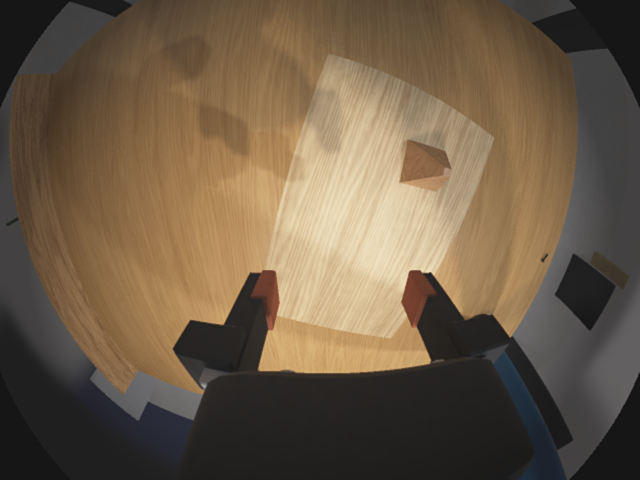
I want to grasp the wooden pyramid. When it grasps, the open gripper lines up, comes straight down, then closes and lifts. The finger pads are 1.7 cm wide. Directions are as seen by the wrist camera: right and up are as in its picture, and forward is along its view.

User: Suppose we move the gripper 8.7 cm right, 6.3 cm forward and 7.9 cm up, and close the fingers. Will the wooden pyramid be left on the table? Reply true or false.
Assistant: false

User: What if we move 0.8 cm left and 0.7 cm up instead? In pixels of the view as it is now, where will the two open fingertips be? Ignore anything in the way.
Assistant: [262, 273] and [391, 274]

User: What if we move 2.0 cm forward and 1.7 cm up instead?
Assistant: [284, 250] and [392, 250]
